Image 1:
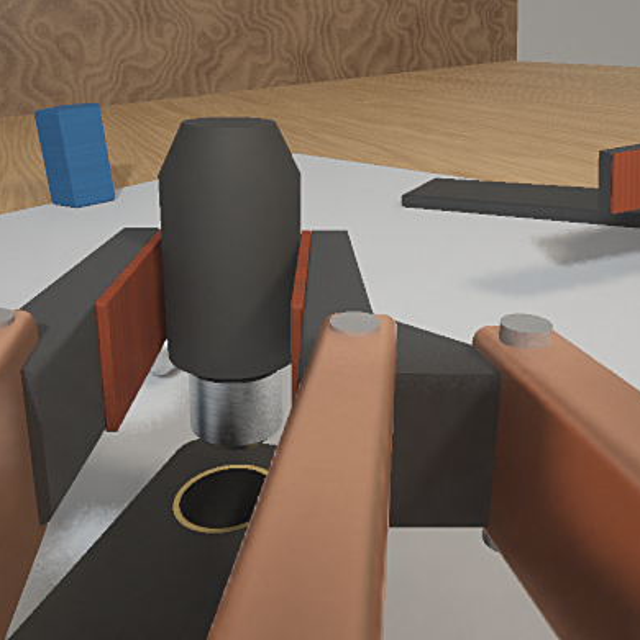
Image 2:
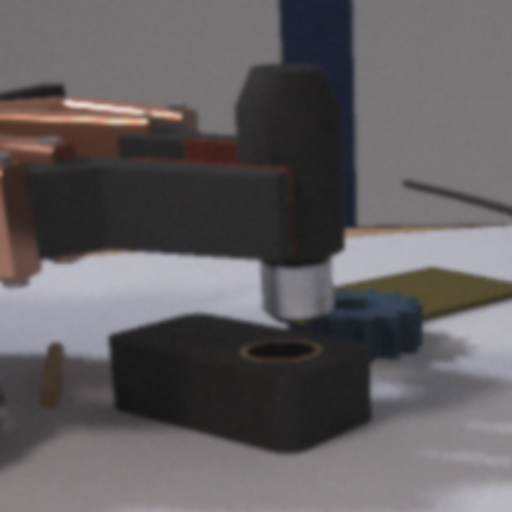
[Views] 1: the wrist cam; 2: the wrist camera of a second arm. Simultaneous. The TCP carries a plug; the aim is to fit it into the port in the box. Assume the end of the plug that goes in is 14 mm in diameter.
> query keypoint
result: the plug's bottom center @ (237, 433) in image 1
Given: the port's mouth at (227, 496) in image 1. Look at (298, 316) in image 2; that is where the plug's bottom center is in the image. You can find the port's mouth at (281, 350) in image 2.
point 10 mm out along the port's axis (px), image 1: (219, 439)
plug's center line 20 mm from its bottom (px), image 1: (234, 311)
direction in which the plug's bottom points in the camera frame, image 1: [-0.02, 0.96, 0.29]
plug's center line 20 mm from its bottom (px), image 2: (293, 216)
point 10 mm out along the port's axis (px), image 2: (279, 302)
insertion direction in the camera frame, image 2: [-0.01, 0.95, 0.31]
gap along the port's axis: 7.8 mm
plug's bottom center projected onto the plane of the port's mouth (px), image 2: (300, 354)
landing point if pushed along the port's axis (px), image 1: (243, 476)
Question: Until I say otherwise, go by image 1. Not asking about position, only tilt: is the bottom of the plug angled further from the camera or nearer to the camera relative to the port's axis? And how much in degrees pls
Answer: 0°
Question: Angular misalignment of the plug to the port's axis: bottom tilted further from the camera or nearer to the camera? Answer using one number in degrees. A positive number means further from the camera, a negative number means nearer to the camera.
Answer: 0
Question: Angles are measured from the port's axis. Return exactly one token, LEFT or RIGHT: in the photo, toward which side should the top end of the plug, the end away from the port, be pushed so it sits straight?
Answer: LEFT
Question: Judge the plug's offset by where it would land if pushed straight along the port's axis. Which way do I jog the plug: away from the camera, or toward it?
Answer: toward
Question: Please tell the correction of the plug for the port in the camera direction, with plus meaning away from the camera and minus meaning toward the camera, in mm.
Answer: -4.3 mm
